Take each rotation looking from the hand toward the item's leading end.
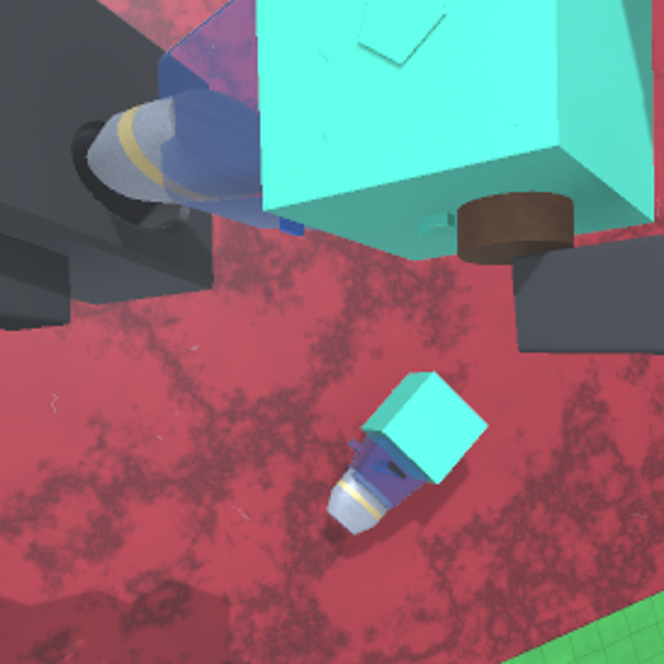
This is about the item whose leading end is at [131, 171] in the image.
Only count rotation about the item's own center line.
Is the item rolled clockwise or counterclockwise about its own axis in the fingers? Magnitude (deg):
Clockwise, 9 degrees
